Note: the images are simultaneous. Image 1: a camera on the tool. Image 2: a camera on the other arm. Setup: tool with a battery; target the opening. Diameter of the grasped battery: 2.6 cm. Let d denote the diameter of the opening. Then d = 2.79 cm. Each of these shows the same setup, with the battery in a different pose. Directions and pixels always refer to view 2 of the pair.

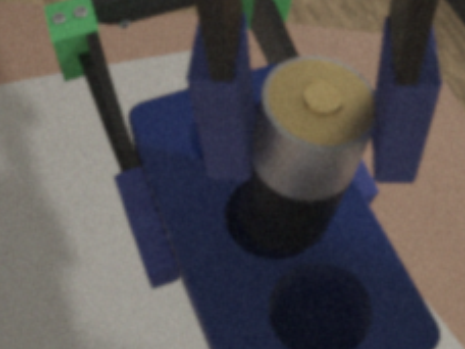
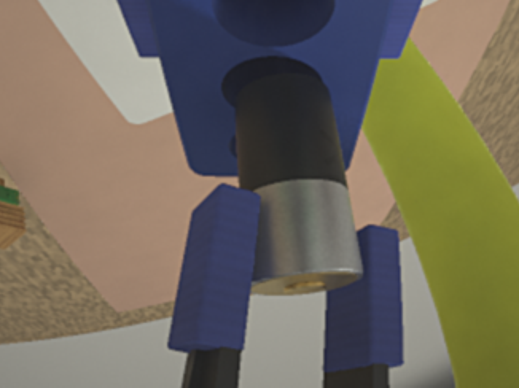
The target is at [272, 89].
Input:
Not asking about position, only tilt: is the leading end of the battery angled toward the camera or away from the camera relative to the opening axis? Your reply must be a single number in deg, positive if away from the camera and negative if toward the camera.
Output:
-3
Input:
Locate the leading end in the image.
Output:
[282, 101]

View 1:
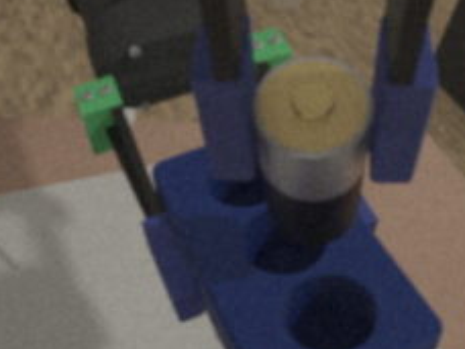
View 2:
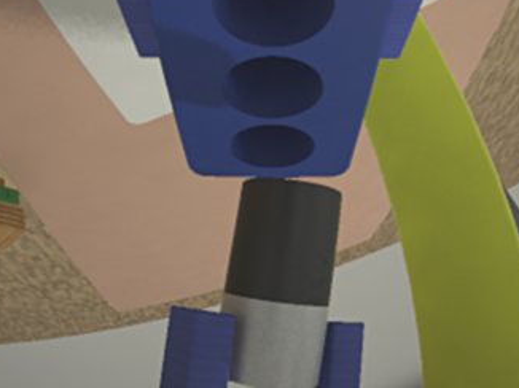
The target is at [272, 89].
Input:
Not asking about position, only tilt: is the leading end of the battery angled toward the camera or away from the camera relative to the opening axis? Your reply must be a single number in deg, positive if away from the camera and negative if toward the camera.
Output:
-14
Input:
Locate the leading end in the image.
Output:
[292, 189]

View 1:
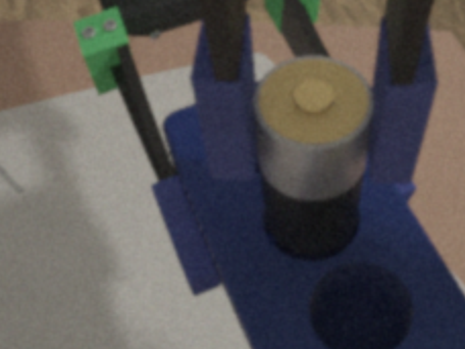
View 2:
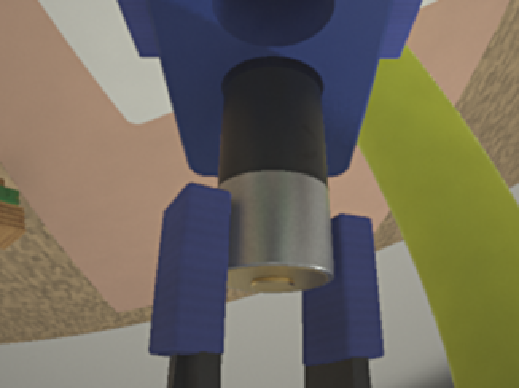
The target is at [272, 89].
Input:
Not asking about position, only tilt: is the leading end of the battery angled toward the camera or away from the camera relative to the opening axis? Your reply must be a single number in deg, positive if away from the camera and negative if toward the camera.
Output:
0
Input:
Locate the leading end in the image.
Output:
[272, 96]

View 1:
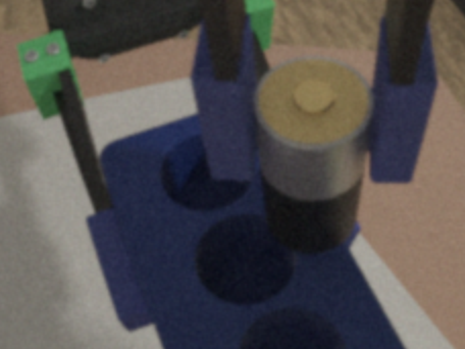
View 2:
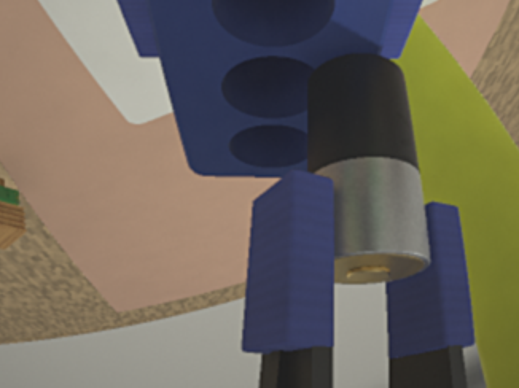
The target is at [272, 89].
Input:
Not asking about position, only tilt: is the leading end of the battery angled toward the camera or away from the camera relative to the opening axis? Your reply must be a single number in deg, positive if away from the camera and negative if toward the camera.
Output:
0
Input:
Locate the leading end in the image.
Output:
[356, 84]
